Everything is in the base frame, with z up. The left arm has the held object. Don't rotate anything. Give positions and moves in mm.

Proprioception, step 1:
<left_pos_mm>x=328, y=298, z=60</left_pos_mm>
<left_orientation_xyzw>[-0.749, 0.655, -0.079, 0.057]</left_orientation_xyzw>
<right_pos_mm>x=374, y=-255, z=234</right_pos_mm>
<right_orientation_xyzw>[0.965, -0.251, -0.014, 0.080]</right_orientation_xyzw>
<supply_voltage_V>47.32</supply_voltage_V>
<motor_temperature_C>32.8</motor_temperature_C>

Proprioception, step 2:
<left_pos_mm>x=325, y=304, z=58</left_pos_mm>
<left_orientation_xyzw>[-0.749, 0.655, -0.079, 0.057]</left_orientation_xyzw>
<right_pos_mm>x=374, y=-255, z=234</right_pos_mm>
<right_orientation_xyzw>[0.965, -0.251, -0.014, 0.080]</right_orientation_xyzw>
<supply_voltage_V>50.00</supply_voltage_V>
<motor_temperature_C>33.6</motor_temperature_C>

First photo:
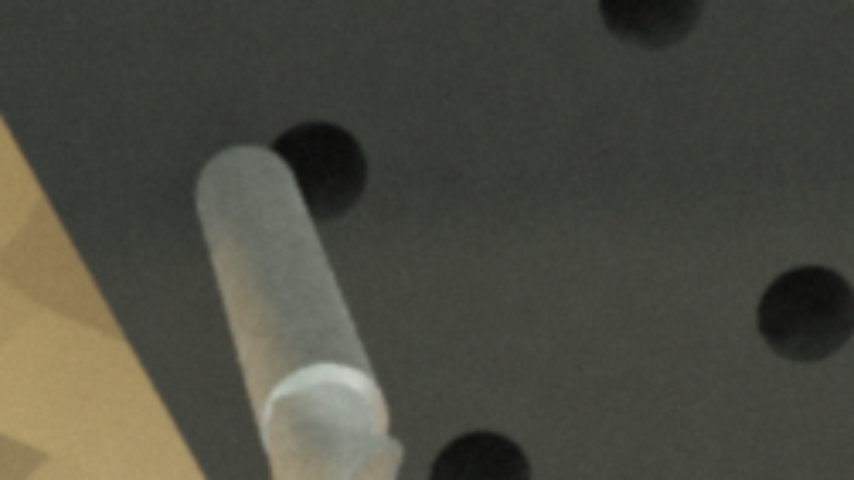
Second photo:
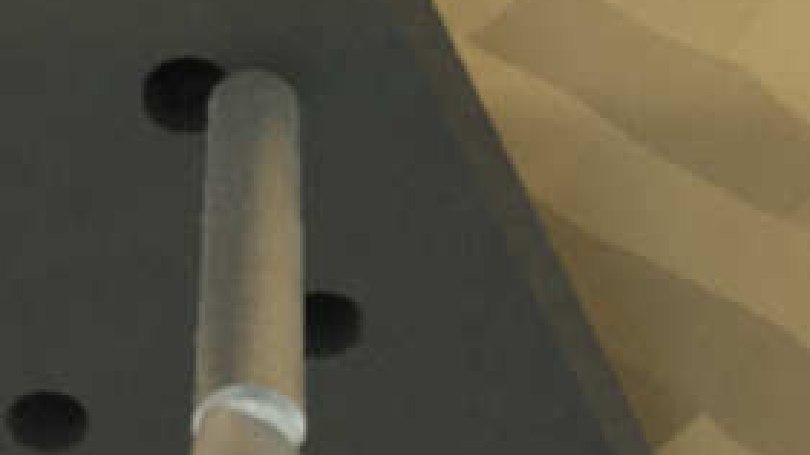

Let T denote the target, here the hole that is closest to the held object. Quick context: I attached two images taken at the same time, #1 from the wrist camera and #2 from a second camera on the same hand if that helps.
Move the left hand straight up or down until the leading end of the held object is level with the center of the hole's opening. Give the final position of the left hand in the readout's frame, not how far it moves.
x=325, y=304, z=57
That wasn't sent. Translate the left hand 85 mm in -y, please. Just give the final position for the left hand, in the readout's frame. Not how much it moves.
x=325, y=219, z=58
